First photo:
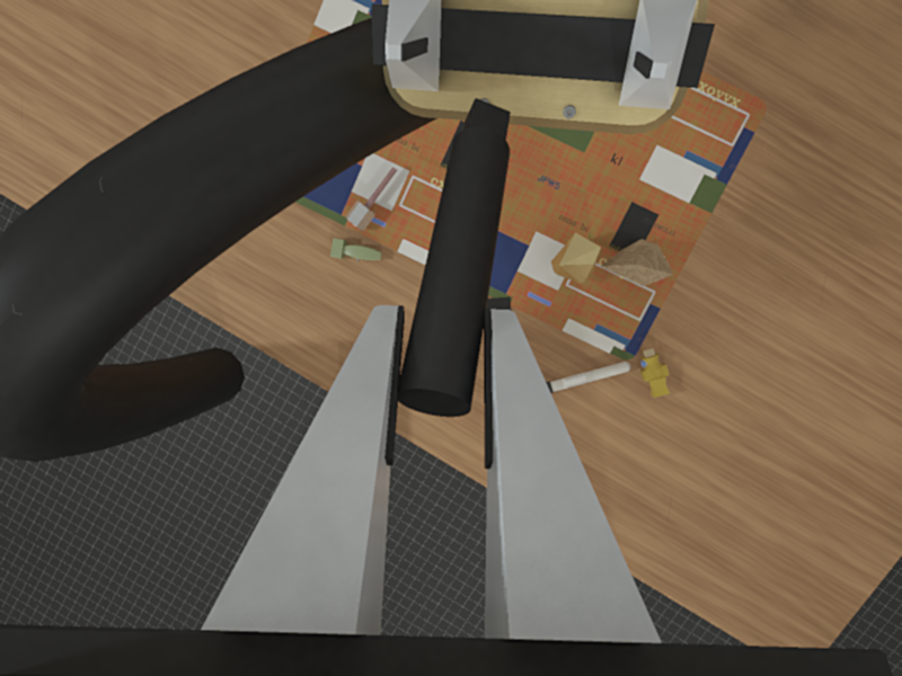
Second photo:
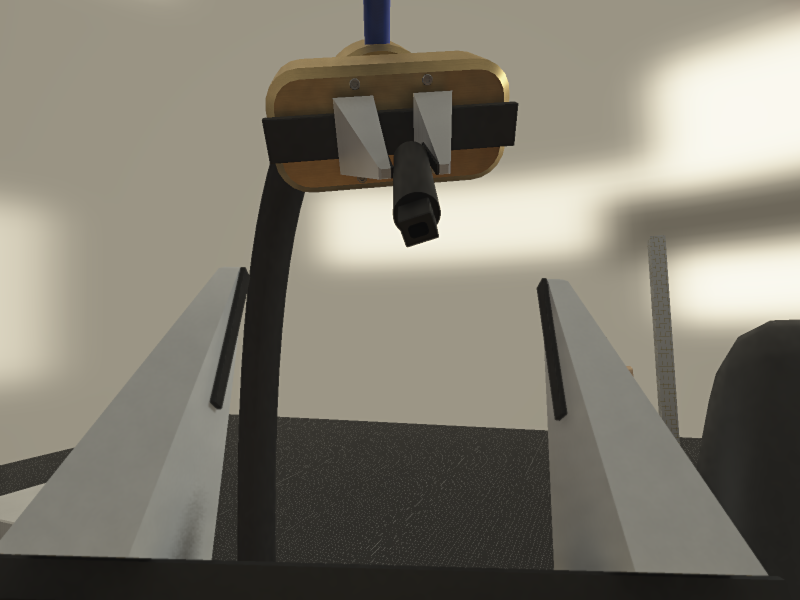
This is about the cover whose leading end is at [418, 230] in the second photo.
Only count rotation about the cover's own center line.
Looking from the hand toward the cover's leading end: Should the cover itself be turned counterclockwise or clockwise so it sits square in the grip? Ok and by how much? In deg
Counterclockwise, 17 degrees
